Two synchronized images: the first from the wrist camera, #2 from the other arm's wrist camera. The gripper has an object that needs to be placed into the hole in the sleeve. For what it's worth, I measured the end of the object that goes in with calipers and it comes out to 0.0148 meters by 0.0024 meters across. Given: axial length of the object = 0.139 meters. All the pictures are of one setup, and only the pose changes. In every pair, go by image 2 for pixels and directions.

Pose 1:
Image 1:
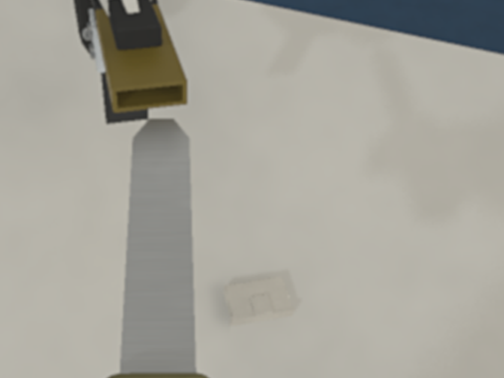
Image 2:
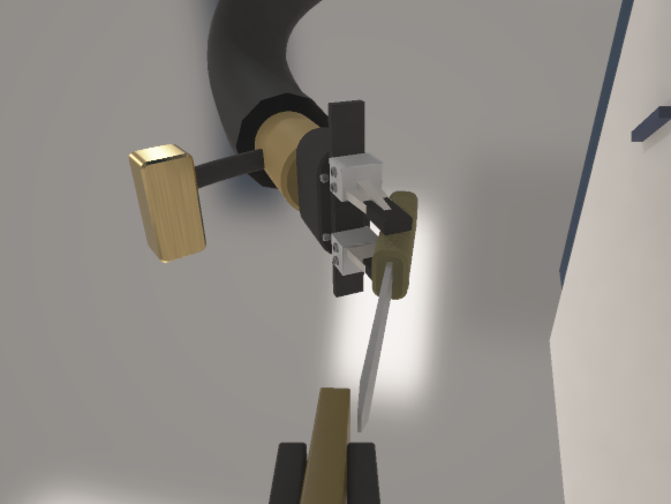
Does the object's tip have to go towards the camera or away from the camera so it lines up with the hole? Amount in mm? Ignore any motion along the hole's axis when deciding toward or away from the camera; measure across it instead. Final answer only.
2 mm towards
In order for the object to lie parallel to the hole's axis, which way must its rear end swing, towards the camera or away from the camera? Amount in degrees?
11° away
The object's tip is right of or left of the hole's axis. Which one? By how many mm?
6 mm right
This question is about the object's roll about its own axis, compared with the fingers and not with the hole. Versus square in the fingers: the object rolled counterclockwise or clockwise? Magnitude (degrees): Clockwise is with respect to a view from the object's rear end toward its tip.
0°
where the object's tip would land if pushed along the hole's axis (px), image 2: x=359, y=430
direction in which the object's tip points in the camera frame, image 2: [-0.20, 0.45, -0.87]

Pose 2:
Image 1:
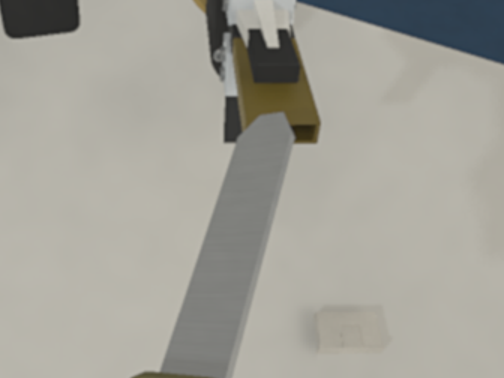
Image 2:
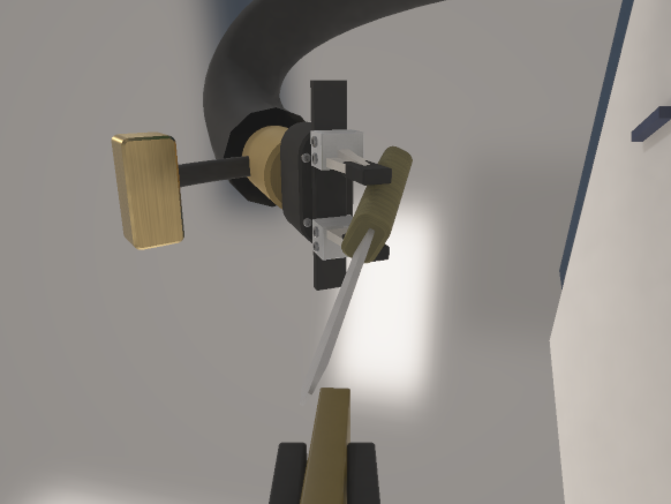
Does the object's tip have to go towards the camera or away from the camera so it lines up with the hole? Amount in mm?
3 mm away
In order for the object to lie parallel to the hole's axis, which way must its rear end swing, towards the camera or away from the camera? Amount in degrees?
20° away
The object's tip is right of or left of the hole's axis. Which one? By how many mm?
9 mm left
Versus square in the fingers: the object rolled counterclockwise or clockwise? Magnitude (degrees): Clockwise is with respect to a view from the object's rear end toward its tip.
29° counterclockwise
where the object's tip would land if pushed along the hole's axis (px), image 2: x=304, y=407
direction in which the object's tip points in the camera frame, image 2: [-0.25, 0.55, -0.79]

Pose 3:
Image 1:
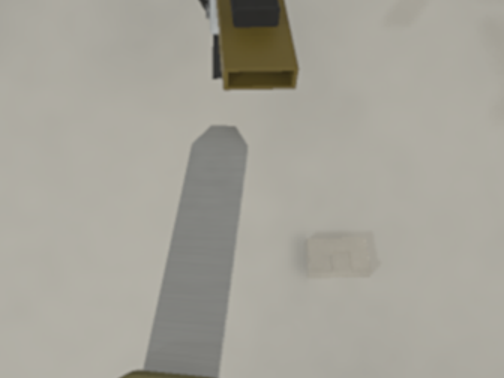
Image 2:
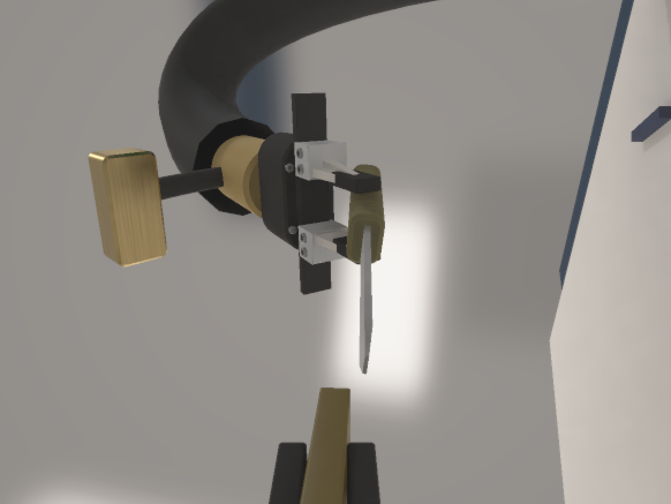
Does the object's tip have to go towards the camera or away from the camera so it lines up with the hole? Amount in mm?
11 mm away
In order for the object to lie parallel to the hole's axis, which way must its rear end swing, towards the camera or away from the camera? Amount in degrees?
10° away
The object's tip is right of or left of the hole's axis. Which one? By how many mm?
7 mm right
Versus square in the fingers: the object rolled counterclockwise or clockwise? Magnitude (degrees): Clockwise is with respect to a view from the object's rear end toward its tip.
7° counterclockwise
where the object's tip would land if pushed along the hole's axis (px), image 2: x=365, y=387
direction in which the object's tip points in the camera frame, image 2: [-0.04, 0.45, -0.89]
